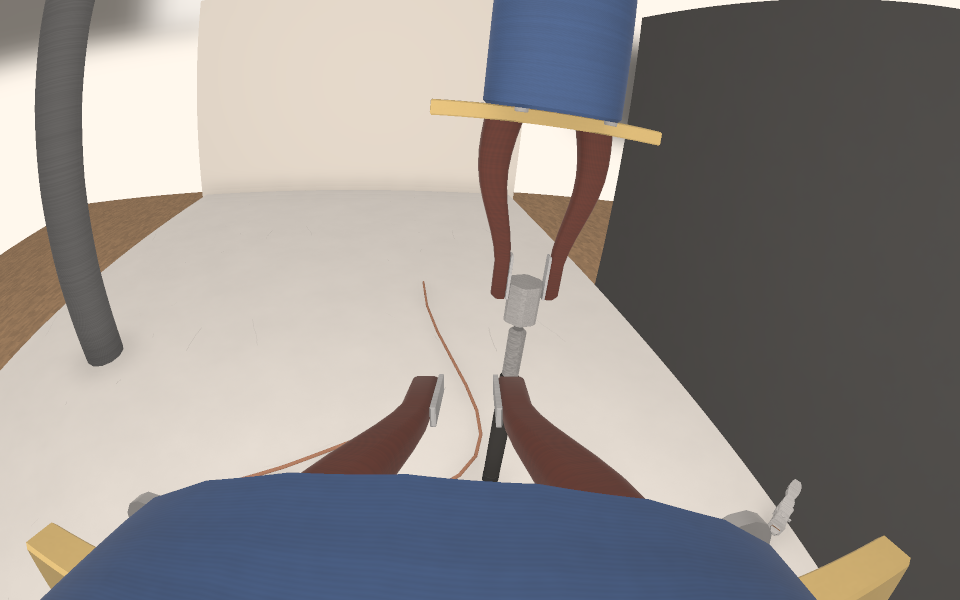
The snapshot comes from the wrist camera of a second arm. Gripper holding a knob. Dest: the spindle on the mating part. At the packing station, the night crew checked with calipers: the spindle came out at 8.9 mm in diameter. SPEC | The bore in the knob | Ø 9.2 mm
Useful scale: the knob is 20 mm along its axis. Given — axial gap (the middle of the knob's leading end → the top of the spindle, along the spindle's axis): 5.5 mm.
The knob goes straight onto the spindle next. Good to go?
Yes. It's lined up and straight, so slide it straight on.
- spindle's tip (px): [518, 328]
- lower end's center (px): [519, 318]
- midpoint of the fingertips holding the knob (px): [524, 298]
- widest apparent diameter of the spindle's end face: 11 px
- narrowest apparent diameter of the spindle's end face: 6 px
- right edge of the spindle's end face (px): [523, 329]
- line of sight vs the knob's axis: 60 degrees
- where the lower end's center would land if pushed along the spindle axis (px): [517, 328]
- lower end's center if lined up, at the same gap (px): [519, 318]
